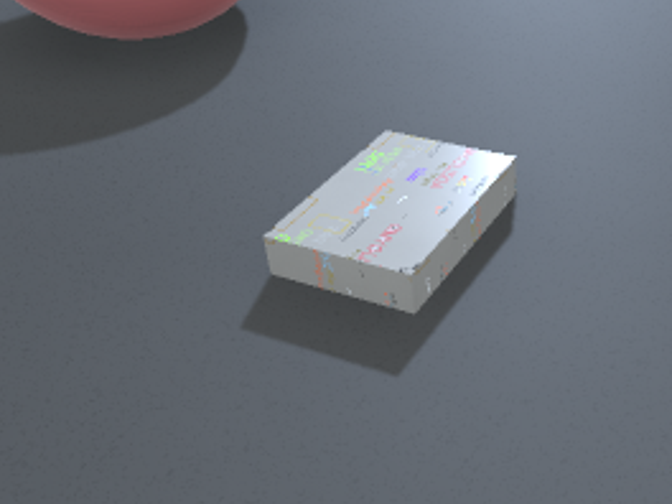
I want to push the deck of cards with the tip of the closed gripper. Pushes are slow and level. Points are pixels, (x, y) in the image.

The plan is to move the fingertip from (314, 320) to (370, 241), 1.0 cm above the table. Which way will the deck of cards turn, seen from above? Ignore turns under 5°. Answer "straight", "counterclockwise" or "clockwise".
straight
